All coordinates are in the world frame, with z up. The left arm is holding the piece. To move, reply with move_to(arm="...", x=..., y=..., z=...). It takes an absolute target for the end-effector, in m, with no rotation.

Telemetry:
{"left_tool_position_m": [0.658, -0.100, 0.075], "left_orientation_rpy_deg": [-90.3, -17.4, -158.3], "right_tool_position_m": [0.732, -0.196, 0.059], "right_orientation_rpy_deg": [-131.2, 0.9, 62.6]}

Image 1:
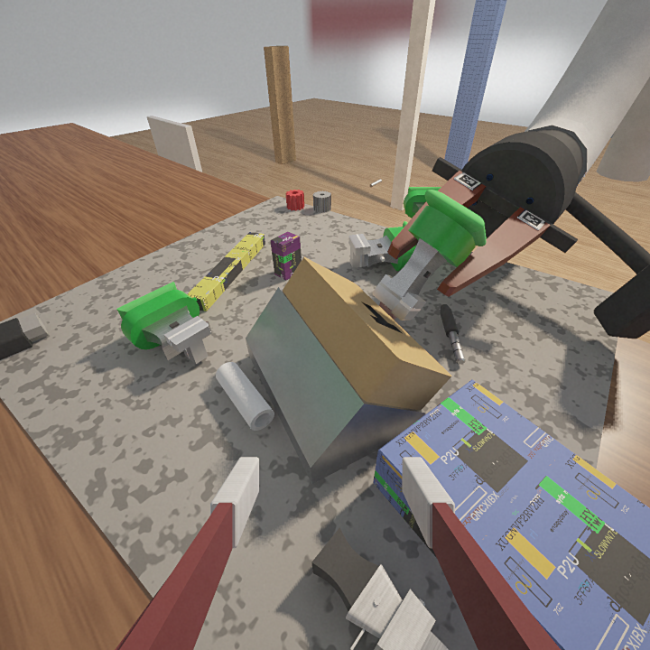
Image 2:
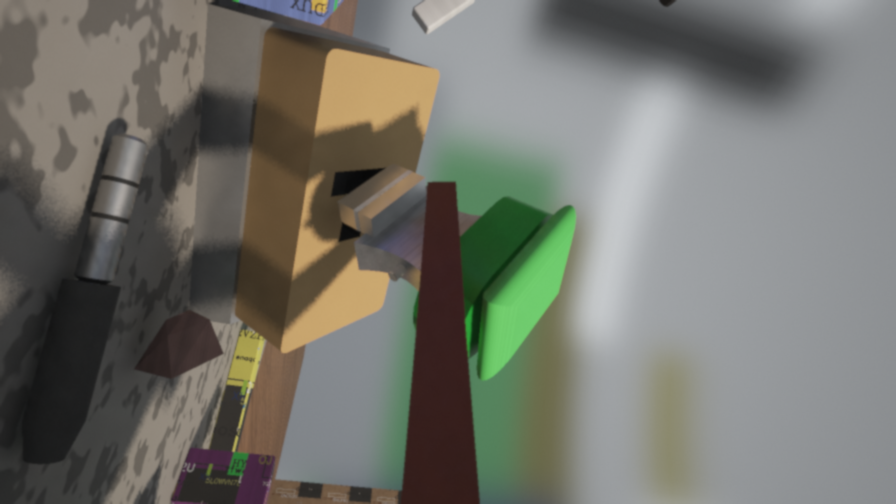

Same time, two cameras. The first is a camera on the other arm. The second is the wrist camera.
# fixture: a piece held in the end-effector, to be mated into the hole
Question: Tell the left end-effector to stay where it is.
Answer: move_to(arm="left", x=0.658, y=-0.100, z=0.075)

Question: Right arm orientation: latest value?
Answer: [-131.2, 0.9, 62.6]
